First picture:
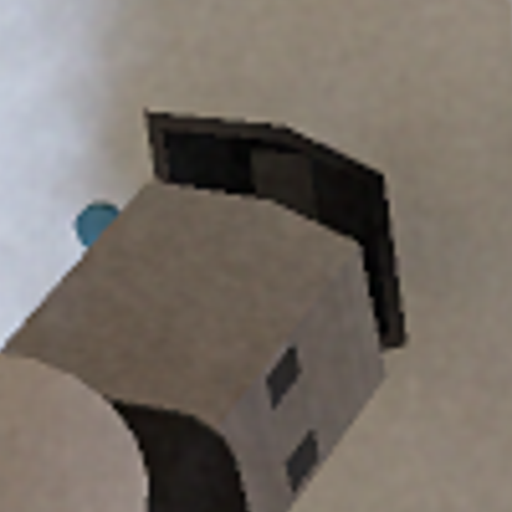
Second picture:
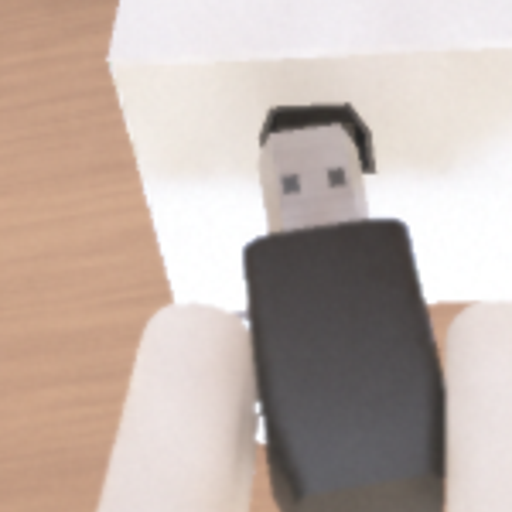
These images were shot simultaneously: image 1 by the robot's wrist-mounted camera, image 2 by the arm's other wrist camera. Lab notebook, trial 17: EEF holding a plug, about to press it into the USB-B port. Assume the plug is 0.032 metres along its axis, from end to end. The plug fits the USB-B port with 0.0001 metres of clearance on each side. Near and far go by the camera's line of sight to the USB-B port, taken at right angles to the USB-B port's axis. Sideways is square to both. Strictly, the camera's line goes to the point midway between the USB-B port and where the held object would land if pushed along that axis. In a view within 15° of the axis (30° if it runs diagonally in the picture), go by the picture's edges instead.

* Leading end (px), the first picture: (275,289)
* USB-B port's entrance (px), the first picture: (279,247)
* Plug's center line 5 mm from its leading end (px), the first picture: (199,385)
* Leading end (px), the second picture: (307,157)
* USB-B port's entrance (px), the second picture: (315,141)
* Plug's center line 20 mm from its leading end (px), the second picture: (343,364)
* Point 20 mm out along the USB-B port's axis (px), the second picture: (303,341)
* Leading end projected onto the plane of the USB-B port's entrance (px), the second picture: (309,126)
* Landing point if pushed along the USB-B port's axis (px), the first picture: (325,243)
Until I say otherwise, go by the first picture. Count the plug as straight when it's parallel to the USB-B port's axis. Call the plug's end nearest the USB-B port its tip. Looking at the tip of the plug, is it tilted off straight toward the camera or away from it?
Toward
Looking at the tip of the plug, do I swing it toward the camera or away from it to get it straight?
Away
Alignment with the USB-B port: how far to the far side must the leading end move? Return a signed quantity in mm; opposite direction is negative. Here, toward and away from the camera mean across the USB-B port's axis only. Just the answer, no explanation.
2
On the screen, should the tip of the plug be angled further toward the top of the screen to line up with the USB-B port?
No
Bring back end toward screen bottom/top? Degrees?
Toward screen top, 7°
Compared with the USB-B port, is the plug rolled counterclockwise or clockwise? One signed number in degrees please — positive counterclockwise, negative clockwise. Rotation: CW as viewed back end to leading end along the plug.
-3
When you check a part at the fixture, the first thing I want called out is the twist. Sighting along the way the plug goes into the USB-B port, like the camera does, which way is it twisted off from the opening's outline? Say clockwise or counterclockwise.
clockwise
